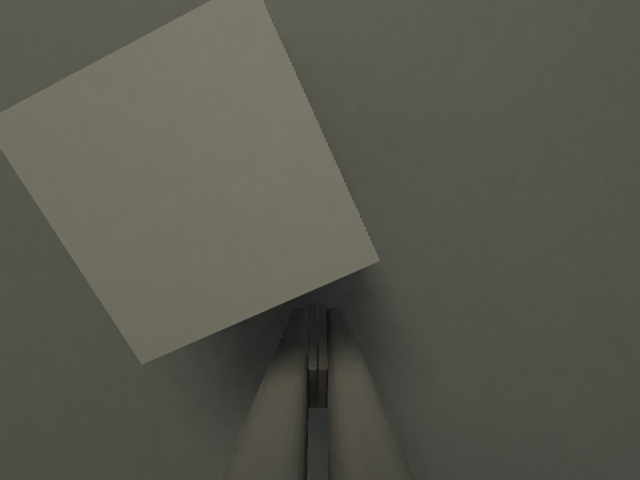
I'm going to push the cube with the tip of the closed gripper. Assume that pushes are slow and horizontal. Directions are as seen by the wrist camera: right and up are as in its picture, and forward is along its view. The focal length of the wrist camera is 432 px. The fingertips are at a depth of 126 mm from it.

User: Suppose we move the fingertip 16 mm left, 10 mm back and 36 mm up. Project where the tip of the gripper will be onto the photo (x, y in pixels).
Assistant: (256, 199)

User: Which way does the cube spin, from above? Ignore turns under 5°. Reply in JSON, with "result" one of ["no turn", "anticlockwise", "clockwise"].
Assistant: {"result": "no turn"}
